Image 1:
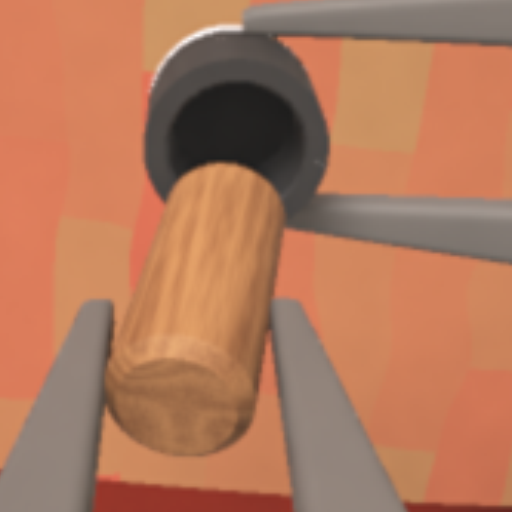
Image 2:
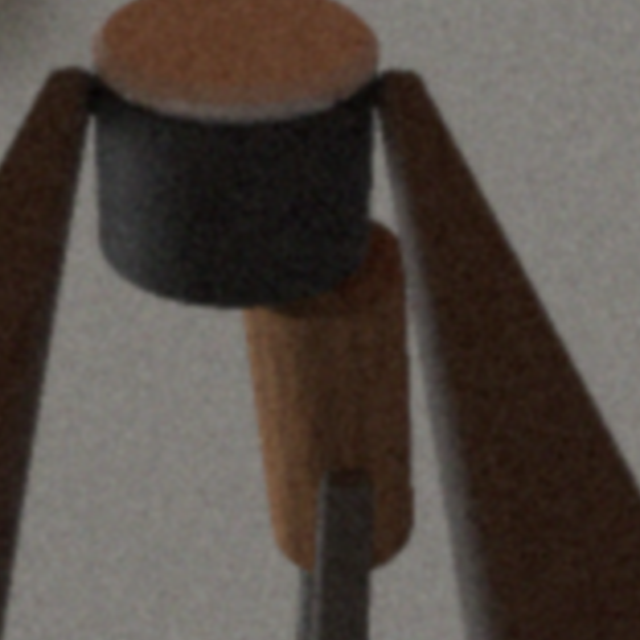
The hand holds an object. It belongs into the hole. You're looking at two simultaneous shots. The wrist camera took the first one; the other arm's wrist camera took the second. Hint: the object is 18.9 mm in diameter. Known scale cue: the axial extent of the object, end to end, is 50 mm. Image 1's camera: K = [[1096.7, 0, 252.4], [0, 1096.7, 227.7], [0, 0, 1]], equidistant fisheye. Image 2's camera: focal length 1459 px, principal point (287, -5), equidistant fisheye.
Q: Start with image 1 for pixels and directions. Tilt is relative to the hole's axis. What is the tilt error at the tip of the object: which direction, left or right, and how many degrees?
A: Right, 9°
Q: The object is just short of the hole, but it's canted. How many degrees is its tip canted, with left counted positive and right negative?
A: -9°
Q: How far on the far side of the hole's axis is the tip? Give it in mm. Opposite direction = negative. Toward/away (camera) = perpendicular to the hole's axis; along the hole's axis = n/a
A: 9.3
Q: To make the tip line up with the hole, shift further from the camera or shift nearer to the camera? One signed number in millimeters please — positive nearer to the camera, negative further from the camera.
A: 9.3
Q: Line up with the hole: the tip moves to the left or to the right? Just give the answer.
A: Right
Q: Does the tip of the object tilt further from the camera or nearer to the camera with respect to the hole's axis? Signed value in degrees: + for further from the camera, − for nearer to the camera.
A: -5
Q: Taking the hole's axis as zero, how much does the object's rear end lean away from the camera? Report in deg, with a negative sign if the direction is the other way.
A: 5
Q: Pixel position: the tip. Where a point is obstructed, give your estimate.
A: (226, 212)
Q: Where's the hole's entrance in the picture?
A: (236, 149)
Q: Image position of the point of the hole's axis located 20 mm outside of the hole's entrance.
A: (242, 196)
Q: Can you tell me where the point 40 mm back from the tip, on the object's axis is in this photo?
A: (188, 360)
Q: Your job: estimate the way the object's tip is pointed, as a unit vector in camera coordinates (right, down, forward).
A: [0.10, -0.48, 0.87]
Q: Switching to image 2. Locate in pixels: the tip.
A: (320, 248)
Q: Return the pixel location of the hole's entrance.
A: (234, 233)
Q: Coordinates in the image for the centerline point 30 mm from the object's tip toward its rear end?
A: (335, 431)
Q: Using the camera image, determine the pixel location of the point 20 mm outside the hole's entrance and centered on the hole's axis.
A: (233, 380)
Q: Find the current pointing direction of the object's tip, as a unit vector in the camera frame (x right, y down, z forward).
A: [-0.08, -0.86, -0.51]
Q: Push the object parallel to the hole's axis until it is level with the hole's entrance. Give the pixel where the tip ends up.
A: (321, 226)
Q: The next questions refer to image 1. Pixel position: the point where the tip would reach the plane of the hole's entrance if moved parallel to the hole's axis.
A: (226, 205)
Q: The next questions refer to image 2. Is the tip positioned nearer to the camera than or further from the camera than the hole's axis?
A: Further
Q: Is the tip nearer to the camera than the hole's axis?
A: No
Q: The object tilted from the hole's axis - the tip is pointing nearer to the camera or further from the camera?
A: Nearer
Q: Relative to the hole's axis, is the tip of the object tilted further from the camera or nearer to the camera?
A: Nearer
